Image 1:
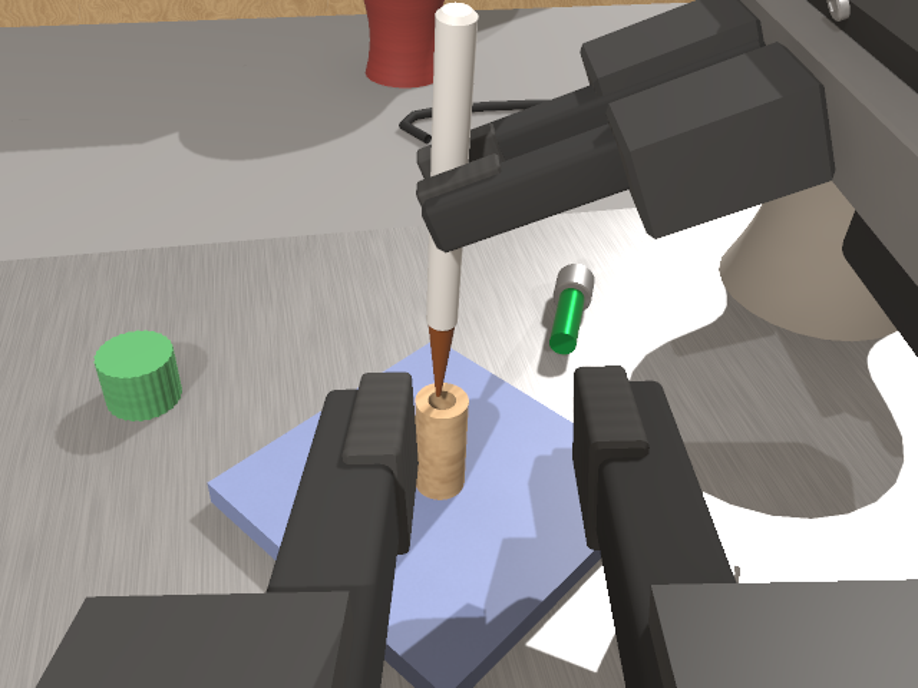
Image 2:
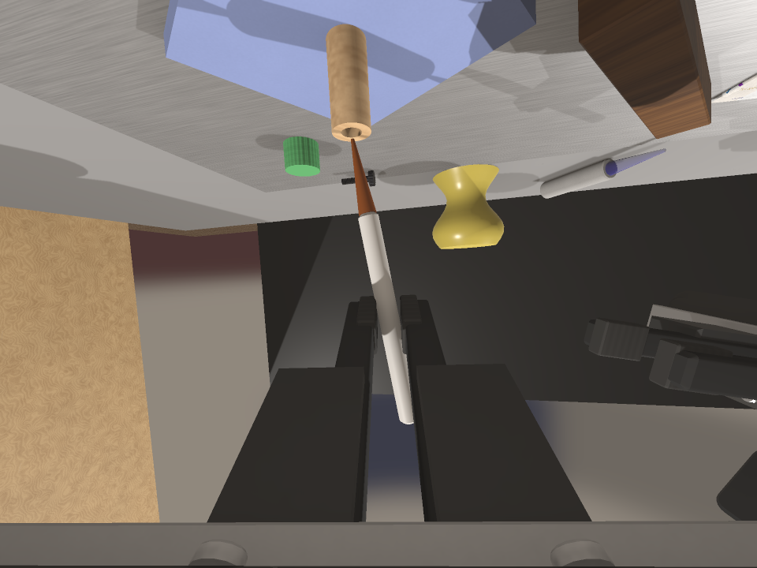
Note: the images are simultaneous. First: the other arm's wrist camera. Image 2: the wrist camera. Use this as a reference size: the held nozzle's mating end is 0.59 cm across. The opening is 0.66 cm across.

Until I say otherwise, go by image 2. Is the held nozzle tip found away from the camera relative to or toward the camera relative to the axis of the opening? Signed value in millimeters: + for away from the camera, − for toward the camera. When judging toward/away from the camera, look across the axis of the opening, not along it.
0.9
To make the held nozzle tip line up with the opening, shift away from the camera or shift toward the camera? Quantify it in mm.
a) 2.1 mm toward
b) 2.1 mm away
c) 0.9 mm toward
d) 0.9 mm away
c
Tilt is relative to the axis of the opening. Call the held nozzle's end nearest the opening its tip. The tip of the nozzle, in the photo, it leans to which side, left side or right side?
left
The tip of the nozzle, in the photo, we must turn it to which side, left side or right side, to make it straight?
right
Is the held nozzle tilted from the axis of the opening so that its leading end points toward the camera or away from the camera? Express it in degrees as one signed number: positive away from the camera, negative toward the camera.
1
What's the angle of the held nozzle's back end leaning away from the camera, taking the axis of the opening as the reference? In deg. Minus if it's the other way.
-1
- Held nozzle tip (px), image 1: [438, 395]
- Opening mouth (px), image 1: [442, 400]
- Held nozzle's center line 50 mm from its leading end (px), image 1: [446, 228]
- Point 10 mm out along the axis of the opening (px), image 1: [443, 367]
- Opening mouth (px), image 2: [351, 132]
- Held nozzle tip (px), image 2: [352, 139]
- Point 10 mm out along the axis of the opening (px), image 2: [353, 164]
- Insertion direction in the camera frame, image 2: [-0.06, -1.00, -0.06]
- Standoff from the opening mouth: 1.7 mm
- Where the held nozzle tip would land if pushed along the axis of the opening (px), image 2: [352, 134]
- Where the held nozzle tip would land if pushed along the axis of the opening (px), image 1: [438, 400]
